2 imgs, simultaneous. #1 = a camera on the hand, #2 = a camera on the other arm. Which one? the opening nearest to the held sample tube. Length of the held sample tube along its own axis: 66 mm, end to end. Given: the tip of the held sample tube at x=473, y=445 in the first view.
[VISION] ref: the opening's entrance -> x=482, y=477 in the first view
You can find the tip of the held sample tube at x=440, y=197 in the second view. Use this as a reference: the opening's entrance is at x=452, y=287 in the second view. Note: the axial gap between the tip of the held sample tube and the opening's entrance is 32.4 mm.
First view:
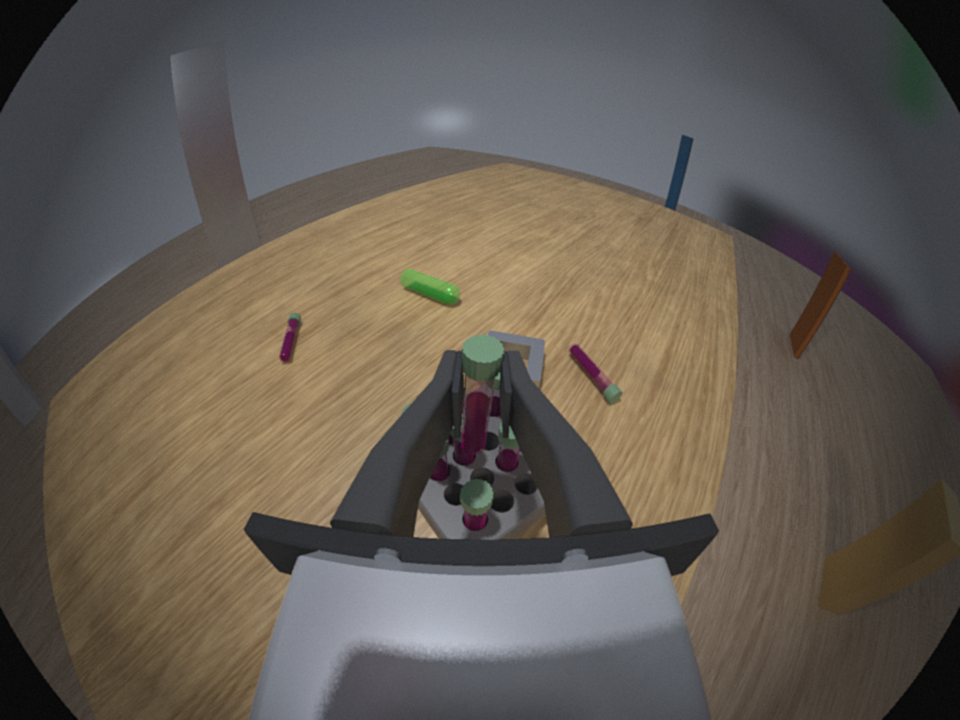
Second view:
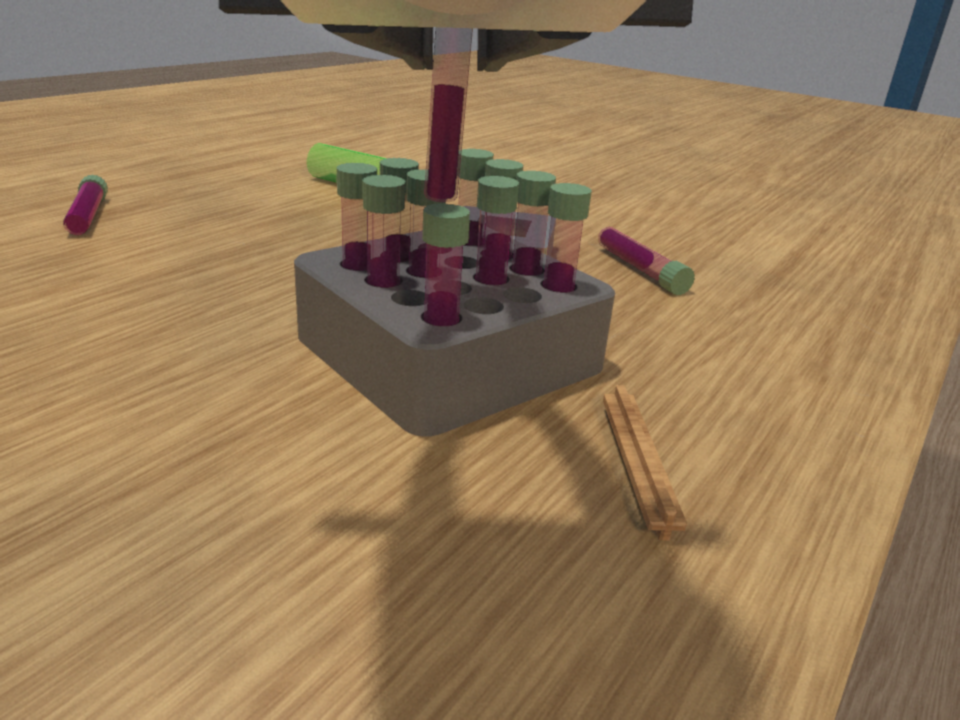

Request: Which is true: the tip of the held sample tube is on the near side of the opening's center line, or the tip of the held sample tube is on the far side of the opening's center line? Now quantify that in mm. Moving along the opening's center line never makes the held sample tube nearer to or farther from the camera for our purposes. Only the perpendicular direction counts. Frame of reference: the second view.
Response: Far side, 2.3 mm
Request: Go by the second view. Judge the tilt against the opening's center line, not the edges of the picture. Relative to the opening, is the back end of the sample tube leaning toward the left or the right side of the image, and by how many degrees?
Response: Toward the right side, 2 degrees
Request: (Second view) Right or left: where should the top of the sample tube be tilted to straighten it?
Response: left
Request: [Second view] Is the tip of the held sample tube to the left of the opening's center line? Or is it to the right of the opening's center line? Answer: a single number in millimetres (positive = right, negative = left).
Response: -5.8
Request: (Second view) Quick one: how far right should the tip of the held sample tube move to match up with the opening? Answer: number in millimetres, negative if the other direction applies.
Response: +5.8
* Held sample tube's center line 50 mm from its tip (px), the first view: x=479, y=378
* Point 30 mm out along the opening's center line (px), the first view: x=484, y=452
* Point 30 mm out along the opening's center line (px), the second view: x=456, y=207
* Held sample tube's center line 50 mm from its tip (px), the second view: x=453, y=42
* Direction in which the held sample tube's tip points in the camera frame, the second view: [-0.10, 0.87, 0.49]
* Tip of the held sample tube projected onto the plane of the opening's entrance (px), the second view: x=436, y=284
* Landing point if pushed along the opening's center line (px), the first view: x=472, y=474
